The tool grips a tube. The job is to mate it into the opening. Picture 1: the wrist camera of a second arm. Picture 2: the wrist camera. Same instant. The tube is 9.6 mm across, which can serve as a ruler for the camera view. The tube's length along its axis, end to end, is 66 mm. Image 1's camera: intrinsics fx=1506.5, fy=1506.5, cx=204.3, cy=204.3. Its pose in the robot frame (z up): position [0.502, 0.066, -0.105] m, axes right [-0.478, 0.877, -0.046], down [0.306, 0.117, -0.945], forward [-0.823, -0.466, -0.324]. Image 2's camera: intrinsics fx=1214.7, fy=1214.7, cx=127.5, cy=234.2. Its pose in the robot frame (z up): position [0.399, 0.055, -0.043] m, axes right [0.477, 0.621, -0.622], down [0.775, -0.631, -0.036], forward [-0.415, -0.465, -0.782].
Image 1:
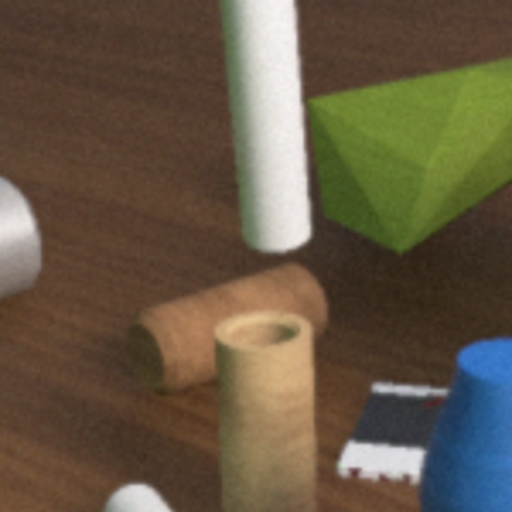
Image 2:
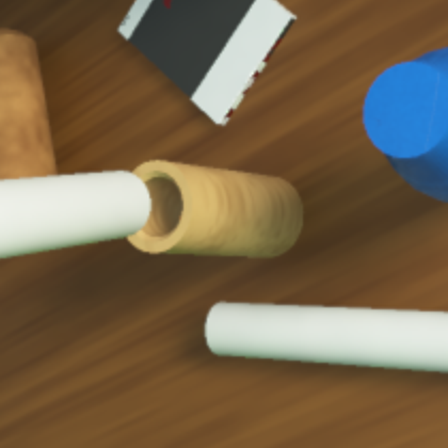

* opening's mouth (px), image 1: (263, 330)
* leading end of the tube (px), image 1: (276, 233)
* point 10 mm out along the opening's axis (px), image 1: (260, 268)
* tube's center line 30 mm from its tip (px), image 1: (260, 39)
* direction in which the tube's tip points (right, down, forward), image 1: [0.10, 0.86, 0.50]
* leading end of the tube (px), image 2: (121, 204)
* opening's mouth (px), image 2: (154, 206)
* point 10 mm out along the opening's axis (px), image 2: (114, 203)
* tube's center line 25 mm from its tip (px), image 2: (23, 216)
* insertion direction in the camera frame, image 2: [0.62, 0.04, 0.78]
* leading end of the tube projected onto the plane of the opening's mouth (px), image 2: (194, 210)
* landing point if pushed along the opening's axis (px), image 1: (280, 350)

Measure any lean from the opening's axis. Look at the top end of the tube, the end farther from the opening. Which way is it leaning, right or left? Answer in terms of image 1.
Left

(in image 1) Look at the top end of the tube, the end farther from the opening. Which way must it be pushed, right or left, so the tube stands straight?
Right

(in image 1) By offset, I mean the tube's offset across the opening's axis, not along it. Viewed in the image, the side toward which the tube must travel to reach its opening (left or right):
Left

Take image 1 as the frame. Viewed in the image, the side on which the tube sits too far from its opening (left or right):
Right

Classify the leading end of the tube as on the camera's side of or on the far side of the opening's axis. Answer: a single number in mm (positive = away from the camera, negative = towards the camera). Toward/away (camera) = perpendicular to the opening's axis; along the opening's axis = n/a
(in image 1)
-7

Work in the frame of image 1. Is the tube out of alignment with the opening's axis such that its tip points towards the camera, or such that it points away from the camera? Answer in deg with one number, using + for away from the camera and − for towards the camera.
+11.0

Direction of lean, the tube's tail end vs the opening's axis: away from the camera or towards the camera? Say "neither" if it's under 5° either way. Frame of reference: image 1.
towards
